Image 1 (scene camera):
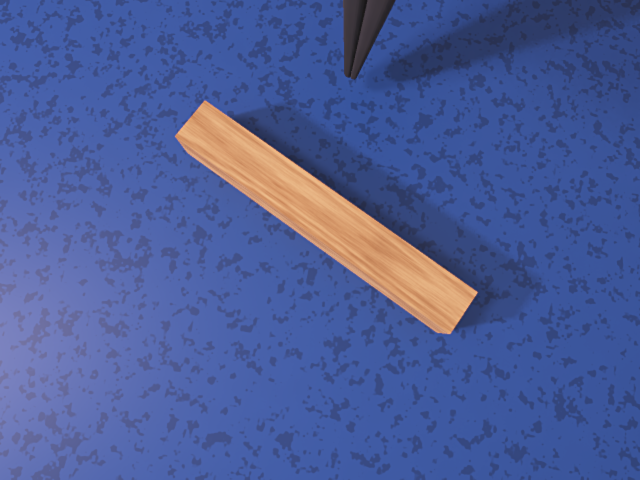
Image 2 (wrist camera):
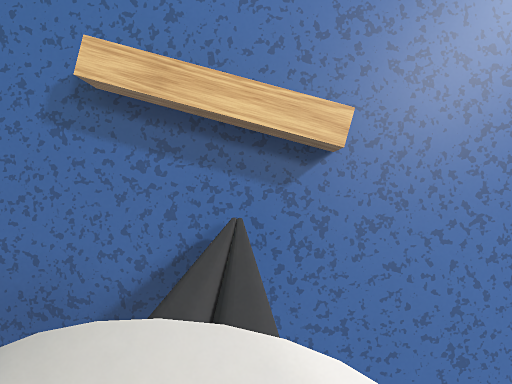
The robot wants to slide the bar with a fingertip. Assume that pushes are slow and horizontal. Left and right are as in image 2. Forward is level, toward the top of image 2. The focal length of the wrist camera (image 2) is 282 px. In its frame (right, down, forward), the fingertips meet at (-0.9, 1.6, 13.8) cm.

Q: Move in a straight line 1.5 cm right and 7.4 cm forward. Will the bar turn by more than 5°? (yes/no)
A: yes

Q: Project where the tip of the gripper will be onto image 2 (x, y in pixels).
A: (268, 73)

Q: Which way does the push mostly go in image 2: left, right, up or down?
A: up

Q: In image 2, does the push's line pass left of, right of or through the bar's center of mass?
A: Right of it
